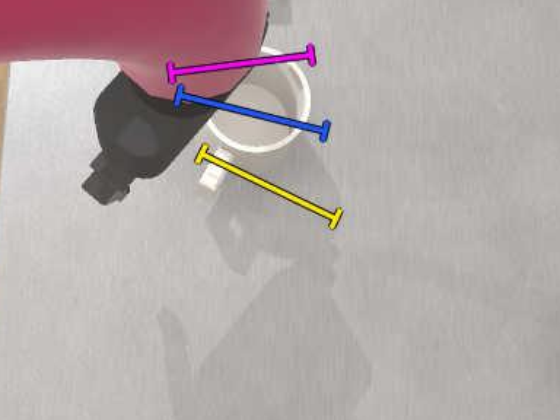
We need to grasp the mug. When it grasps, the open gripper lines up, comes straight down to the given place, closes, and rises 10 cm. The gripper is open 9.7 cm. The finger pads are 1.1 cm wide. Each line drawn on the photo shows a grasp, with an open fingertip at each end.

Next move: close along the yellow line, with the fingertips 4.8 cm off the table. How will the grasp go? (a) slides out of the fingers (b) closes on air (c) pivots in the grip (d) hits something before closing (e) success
e
